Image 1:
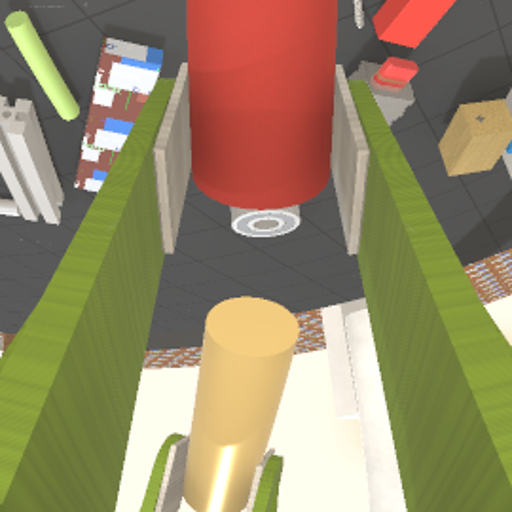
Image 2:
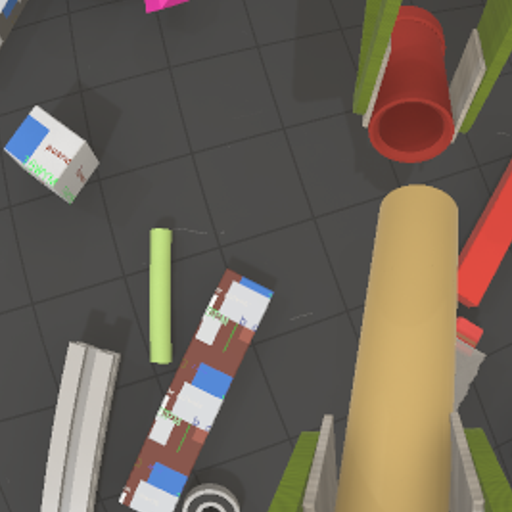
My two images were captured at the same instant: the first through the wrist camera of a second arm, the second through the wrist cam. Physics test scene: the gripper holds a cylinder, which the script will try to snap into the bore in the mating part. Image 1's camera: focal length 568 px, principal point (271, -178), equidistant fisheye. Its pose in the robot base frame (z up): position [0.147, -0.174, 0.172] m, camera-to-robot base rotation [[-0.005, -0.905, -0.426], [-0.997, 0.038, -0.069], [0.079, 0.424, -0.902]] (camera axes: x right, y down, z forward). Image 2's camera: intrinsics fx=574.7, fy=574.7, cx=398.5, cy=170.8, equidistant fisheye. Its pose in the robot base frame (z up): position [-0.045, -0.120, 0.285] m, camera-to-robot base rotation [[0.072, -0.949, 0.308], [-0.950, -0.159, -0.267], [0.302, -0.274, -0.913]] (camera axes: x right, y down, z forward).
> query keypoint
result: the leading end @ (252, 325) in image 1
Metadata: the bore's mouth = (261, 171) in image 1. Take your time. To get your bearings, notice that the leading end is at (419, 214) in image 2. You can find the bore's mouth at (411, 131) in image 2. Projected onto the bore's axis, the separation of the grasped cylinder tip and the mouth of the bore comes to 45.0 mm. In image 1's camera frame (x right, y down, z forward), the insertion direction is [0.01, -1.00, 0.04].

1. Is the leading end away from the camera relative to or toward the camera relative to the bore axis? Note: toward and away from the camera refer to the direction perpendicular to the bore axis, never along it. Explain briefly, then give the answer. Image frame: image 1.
Image 1: leading end at (252, 325), bore at (261, 171)
Image 2: leading end at (419, 214), bore at (411, 131)
Let g be the gap along the axis, d the offset away from image 1's camera, and s the offset to the right in image 1
s ≈ -2.0 mm
In image 1 it looks 42.1 mm out along the axis: 0.84 g - 0.54 d = 42.1
In image 2 it looks 23.6 mm out along the axis: 0.66 g + 0.71 d + 0.24 s = 23.6
Solving: g = 45.0 mm, d = -7.9 mm
Answer: Toward

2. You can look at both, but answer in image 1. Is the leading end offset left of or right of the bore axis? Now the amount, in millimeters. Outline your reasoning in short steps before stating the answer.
Leading end at (252, 325), bore at (261, 171)
Gap along the axis ≈ 45.0 mm
Pushed straight in, it lands at (251, 190)
Its miss has a component of 9.3 px left
Scale that way ≈ 4.68 px/mm
Offset = 9.3 / 4.68 = 2.0 mm
Answer: 2.0 mm left

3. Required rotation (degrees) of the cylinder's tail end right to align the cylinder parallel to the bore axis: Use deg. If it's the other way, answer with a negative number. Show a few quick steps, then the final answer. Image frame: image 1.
Leading end at (252, 325)
50 mm back along its center line: (231, 425)
If it were straight, that would be at (254, 421)
The difference has a component of 22.1 px left
At about 3.51 px/mm, that's 22.1 / 3.51 = 6.3 mm
Its tail end leans asin(6.3 / 50) = 7° that way, so its leading end points right
Answer: 7

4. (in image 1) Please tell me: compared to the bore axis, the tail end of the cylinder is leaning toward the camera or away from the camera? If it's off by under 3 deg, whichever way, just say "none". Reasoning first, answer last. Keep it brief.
Leading end at (252, 325)
50 mm back along its center line: (231, 425)
If it were straight, that would be at (254, 421)
The difference has a component of 5.1 px toward the camera
At about 2.46 px/mm, that's 5.1 / 2.46 = 2.1 mm
Its tail end leans asin(2.1 / 50) = 2° that way, so its leading end points away from the camera
Answer: none
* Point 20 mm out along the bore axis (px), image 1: (260, 237)
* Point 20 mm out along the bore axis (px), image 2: (414, 172)
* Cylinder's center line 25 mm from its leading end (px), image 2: (413, 282)
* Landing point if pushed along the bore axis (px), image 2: (412, 114)
